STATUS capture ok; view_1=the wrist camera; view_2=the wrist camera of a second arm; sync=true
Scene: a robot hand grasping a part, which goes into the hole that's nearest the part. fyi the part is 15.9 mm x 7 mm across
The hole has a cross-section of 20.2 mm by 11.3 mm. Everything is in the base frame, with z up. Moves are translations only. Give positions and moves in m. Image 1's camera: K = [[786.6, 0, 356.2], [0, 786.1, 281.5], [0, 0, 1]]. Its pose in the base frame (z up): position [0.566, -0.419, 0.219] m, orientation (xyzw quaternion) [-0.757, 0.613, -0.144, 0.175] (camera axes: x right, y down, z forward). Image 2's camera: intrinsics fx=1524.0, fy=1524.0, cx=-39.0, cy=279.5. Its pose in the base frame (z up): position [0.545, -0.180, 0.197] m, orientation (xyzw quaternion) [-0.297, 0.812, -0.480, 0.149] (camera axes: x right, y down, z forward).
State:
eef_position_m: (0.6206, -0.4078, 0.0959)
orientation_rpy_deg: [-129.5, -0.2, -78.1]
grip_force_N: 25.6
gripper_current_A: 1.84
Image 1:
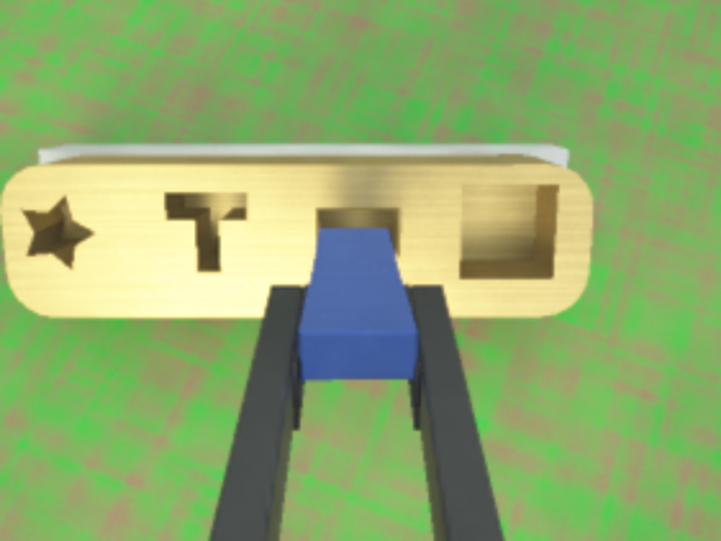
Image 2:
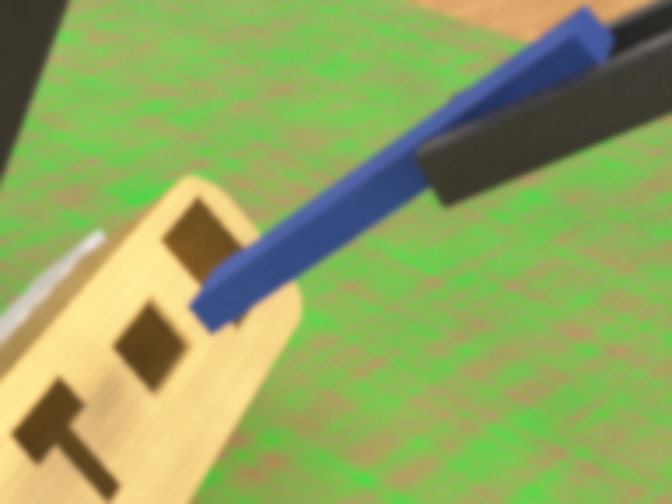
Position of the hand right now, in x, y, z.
(0.6206, -0.4078, 0.0959)
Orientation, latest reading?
[-129.5, -0.2, -78.1]
